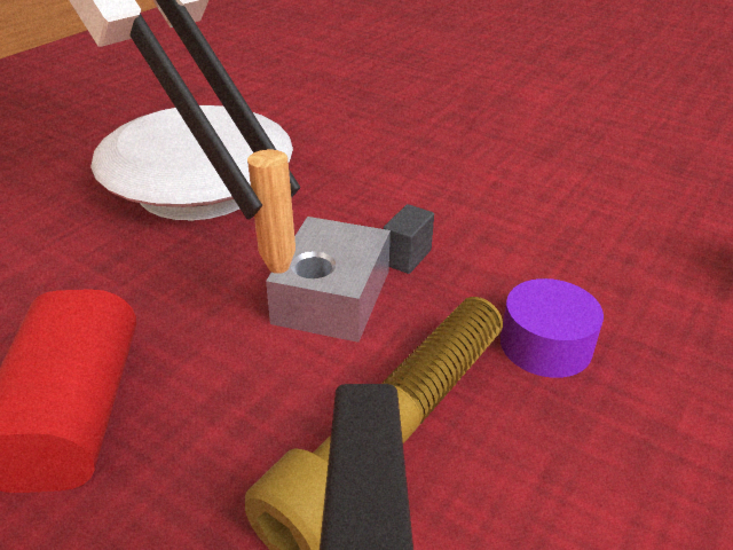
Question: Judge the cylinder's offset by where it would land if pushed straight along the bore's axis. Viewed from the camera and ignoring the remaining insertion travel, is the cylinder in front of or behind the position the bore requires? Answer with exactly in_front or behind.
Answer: in_front
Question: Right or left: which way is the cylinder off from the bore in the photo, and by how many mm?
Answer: Left, 14 mm
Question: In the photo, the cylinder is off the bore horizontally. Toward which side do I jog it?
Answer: The right side
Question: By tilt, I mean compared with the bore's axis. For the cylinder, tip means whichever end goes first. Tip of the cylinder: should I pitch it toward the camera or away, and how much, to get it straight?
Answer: Away, 2°
